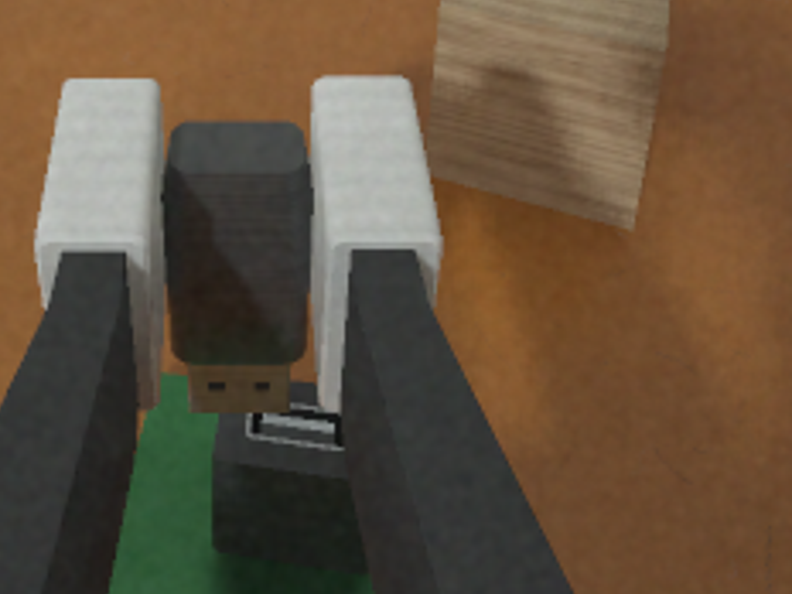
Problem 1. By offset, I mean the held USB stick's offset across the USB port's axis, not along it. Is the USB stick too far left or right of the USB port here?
left
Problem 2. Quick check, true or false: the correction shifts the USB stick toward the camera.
False
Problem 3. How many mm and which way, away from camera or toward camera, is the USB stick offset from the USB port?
7.1 mm toward the camera.
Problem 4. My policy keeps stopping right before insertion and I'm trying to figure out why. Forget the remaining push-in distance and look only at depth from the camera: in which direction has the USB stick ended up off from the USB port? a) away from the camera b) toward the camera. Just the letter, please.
b
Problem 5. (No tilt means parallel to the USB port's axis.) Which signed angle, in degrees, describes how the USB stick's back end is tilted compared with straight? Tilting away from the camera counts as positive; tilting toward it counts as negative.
-9°
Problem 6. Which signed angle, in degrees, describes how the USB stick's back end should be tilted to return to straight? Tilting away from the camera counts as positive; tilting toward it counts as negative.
+9°
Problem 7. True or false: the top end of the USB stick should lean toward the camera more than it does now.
False
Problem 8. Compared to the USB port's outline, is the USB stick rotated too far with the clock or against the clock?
against
